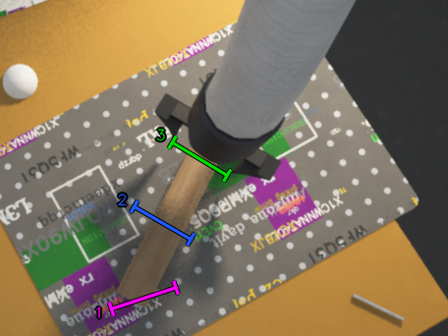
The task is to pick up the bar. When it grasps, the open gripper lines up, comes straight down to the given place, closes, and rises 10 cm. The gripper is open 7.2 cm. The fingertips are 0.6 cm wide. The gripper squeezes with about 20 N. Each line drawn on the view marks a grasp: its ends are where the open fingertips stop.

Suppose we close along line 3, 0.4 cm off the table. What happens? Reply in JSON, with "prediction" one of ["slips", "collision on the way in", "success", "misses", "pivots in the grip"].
{"prediction": "success"}
